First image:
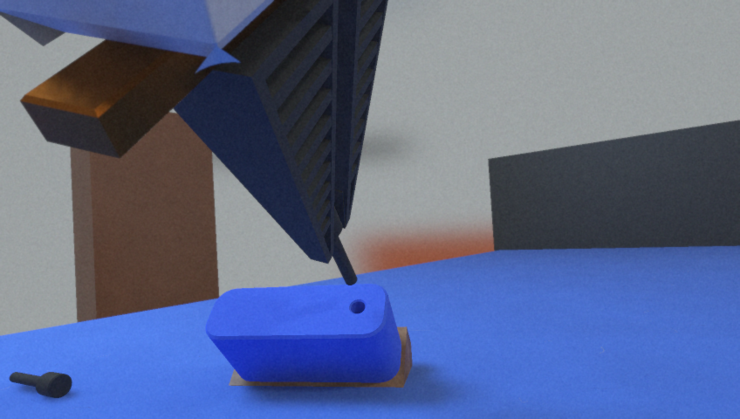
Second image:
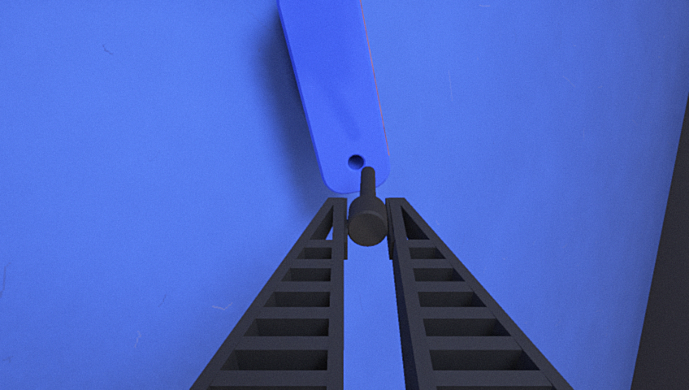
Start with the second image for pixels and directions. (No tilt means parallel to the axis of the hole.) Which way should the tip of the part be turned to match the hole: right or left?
Left

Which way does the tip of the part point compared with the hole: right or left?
Right

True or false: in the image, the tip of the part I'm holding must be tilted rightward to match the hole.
False

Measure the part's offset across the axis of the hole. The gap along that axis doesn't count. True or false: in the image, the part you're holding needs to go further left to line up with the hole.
True

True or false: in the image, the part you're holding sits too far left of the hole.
False

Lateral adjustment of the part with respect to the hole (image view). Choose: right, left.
Left

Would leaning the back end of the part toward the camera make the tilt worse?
Yes
